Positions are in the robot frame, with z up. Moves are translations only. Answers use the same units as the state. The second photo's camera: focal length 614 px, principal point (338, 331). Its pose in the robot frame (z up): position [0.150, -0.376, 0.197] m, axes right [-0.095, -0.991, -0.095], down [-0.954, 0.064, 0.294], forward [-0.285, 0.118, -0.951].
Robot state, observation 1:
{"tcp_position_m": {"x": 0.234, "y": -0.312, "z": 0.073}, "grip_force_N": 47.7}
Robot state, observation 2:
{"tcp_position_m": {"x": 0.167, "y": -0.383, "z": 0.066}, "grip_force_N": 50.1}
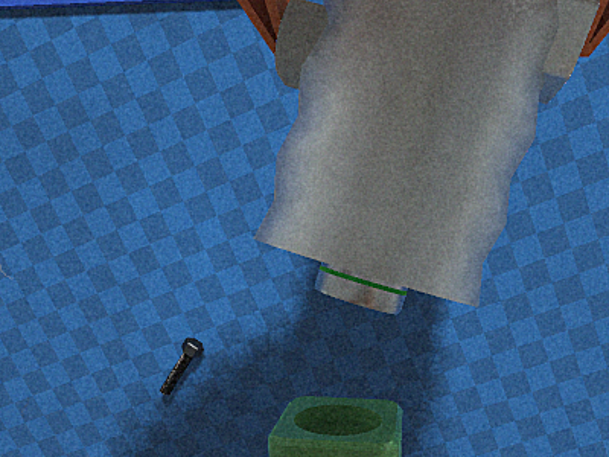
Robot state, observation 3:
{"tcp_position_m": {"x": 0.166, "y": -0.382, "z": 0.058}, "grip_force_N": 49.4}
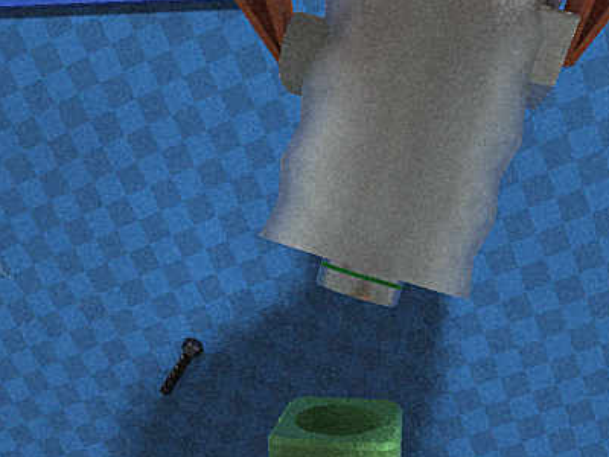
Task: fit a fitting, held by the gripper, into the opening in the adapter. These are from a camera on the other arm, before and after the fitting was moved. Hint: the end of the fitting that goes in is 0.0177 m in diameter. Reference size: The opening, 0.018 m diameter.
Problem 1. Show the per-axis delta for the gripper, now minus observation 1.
{"x": -0.068, "y": -0.070, "z": -0.015}
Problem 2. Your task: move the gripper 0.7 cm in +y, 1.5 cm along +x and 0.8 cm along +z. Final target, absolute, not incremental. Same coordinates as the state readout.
{"x": 0.181, "y": -0.375, "z": 0.066}
